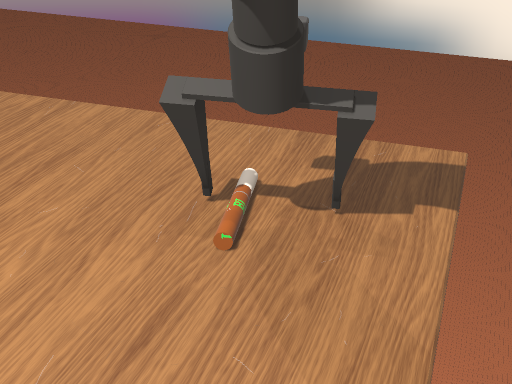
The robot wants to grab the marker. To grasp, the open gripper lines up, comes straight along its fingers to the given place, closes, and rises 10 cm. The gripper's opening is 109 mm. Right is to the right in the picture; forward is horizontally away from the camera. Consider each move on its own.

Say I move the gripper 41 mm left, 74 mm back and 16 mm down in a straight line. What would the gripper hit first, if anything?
The table

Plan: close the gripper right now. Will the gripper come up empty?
No.

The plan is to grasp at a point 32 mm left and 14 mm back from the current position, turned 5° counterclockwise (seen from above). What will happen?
It's held firmly, and lifts cleanly.

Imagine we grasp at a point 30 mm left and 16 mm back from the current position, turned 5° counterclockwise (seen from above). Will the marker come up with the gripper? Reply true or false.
true

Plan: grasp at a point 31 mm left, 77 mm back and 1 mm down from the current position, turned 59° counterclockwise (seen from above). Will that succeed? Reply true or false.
false

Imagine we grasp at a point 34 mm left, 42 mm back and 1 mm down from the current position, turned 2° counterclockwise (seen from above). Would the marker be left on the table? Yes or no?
No

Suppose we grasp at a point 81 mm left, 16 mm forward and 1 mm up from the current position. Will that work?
No.

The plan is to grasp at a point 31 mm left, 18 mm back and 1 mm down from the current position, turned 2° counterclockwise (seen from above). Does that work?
Yes.

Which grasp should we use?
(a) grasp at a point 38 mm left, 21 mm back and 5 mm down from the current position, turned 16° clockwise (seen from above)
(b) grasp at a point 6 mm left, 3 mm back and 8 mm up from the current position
(a)
